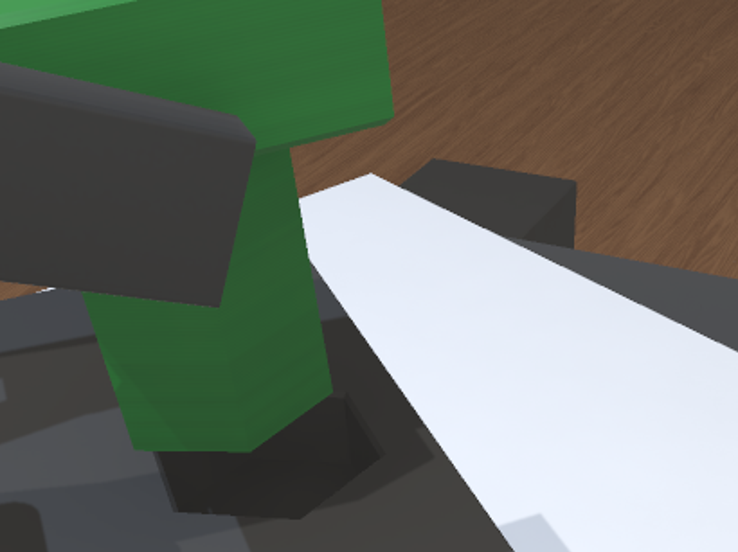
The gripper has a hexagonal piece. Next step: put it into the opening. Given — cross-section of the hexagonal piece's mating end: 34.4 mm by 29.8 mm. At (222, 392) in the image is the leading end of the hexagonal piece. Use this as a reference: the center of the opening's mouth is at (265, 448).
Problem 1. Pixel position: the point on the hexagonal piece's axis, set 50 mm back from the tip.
(131, 42)
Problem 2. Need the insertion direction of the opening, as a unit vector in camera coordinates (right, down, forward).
[0.05, 0.75, 0.66]
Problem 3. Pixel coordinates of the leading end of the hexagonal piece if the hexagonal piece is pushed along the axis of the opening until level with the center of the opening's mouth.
(231, 440)
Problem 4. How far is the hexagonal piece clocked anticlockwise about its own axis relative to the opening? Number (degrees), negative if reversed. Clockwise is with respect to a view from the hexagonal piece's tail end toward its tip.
0
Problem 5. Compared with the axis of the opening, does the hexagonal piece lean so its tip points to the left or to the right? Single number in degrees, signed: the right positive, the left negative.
3
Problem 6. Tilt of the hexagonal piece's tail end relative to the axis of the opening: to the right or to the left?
Left
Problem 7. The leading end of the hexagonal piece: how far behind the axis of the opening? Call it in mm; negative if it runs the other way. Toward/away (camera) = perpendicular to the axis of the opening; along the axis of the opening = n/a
3.4
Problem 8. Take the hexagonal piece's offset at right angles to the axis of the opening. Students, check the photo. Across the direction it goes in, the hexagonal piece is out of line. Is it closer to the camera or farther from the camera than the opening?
Farther
